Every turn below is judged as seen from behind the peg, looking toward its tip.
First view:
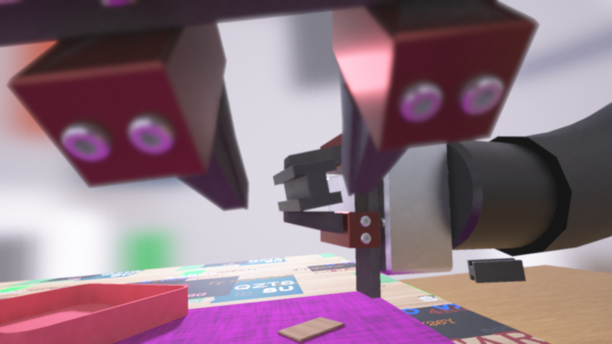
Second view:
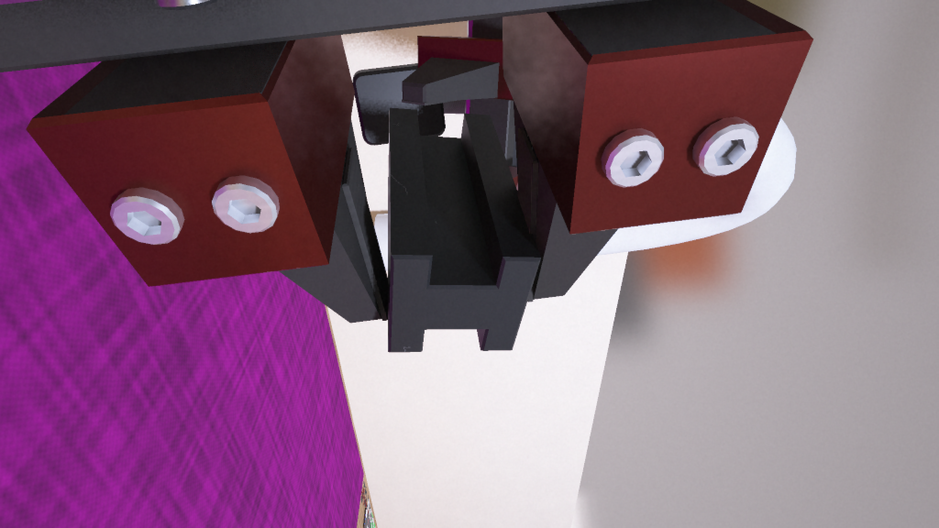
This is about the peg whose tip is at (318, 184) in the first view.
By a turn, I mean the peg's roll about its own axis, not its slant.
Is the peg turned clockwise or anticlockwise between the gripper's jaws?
Clockwise
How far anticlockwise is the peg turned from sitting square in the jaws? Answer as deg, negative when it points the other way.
-12
